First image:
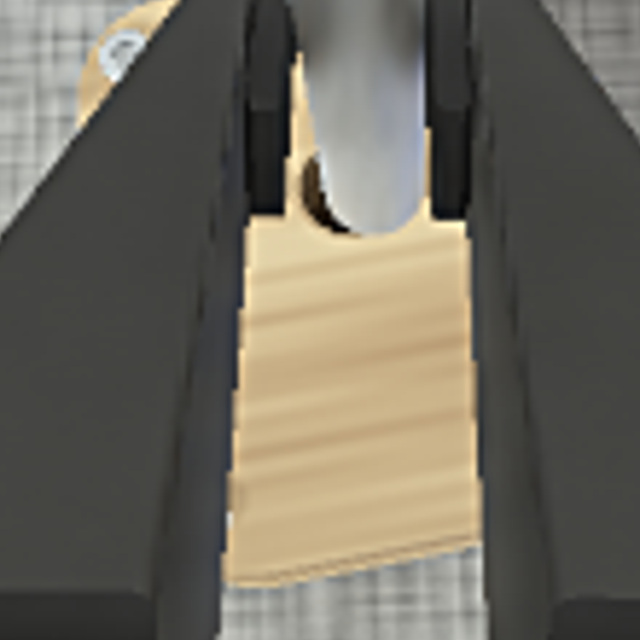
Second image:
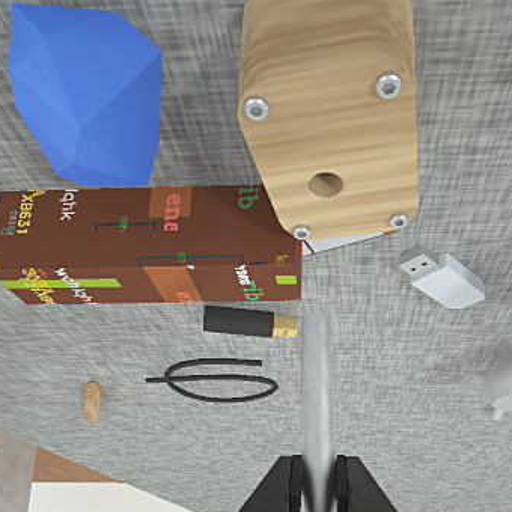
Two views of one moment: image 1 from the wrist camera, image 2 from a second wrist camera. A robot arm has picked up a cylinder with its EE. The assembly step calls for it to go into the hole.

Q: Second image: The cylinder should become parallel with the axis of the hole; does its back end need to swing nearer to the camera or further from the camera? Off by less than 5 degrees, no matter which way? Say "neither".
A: neither

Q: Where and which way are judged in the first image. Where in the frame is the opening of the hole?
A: [348, 183]

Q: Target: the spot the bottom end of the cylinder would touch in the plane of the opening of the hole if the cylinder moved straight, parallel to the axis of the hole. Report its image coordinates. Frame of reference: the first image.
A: [369, 298]

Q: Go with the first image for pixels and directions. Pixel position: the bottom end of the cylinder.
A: [374, 186]

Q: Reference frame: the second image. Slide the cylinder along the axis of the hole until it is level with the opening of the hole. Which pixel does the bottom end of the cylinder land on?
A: [318, 155]

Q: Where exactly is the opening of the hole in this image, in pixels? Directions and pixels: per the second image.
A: [325, 187]

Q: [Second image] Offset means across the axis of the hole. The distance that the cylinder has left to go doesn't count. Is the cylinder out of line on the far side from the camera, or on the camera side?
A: On the camera side, 11 mm.

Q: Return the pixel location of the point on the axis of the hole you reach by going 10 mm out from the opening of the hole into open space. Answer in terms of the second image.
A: [325, 220]

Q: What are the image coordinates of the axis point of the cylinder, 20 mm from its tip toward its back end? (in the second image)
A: [317, 404]

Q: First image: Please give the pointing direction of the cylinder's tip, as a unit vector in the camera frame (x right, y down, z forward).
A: [0.03, 0.35, 0.94]

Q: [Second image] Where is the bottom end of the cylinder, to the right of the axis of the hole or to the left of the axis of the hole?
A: Left

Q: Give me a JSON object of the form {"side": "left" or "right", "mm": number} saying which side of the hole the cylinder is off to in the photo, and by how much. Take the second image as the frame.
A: {"side": "left", "mm": 2}

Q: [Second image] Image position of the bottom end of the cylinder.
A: [315, 319]

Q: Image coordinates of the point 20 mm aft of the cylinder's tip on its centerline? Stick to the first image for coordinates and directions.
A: [367, 107]
